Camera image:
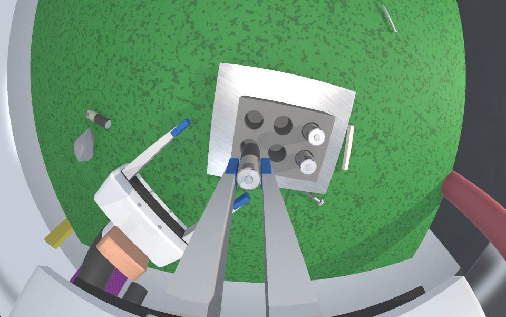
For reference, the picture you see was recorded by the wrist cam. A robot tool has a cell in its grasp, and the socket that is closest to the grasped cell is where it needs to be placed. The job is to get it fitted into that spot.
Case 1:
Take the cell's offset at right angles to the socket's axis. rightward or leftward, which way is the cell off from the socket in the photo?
rightward

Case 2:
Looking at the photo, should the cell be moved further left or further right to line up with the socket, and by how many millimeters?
Further left, 2.5 mm

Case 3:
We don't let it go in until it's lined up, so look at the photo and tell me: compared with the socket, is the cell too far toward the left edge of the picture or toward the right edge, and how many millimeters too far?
Toward the right edge, 2.5 mm

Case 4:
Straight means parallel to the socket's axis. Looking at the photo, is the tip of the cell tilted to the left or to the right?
To the left.

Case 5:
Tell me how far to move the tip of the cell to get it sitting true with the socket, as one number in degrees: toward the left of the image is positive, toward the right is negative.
-2.6°

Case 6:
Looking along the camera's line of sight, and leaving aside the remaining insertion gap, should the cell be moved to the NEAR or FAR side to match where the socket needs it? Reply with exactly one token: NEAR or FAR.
FAR

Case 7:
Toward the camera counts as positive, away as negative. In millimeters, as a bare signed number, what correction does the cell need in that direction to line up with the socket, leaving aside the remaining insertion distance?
-2.9
